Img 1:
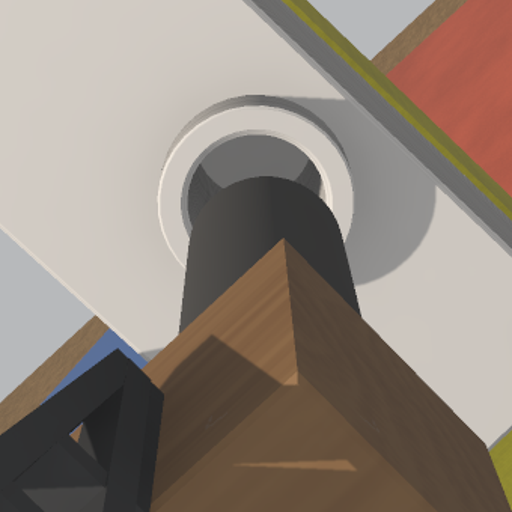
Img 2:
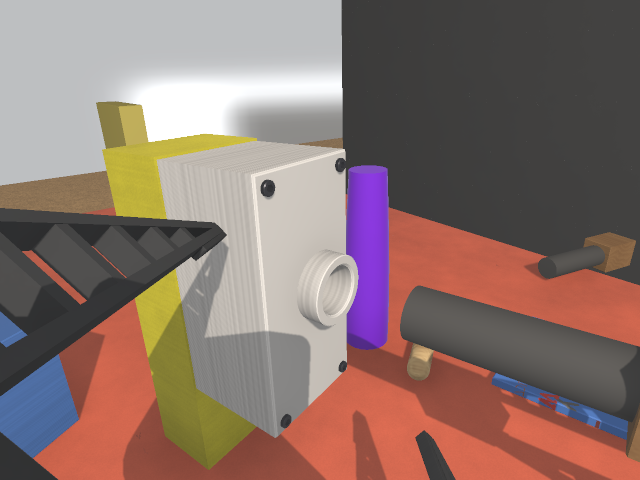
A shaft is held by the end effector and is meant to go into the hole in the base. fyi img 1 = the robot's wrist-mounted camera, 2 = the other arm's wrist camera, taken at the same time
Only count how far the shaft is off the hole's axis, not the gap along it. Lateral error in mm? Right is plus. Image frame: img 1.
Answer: 0.9 mm
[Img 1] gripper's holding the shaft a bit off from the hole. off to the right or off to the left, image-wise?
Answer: to the right
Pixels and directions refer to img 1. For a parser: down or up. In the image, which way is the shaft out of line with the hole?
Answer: up
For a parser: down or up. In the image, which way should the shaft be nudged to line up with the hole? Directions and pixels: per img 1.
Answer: down
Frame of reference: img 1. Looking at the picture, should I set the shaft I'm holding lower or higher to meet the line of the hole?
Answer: lower
